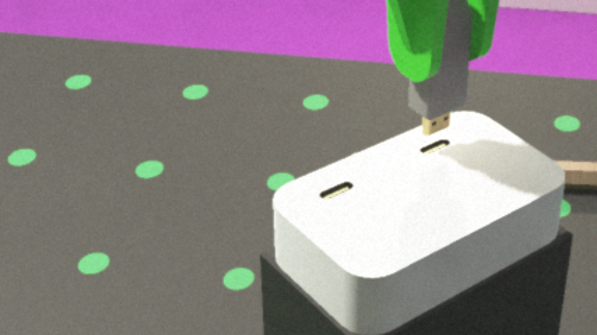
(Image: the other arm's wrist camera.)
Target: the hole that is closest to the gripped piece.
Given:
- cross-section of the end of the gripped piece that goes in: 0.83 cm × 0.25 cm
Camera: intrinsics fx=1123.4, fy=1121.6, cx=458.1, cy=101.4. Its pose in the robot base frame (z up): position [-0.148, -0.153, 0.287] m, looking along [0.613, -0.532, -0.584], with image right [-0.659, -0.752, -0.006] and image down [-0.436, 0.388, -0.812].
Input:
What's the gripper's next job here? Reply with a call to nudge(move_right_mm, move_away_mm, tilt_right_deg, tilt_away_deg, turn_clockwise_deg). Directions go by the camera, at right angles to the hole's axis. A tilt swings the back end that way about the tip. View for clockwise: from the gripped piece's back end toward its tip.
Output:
nudge(0.0, 0.0, 0, 0, 0)
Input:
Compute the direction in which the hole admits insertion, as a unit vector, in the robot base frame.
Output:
[0.00, 0.09, -1.00]
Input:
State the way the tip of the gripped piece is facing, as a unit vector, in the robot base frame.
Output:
[0.00, 0.09, -1.00]
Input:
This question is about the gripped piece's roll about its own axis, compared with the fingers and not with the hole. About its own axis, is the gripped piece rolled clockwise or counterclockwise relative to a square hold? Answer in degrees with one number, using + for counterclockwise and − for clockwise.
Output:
0.0
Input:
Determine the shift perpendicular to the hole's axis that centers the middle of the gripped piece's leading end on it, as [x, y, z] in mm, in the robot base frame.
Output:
[0.0, 0.0, 0.0]
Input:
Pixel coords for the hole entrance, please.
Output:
[435, 146]
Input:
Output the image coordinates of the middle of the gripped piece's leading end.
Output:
[435, 130]
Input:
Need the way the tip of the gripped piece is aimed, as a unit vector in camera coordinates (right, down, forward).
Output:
[-0.06, 0.84, 0.54]
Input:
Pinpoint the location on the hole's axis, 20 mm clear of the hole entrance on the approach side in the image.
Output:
[439, 77]
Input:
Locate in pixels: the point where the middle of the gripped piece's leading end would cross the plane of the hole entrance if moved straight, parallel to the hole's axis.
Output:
[435, 146]
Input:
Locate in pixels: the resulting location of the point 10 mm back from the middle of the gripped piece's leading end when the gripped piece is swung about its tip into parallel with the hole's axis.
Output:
[437, 95]
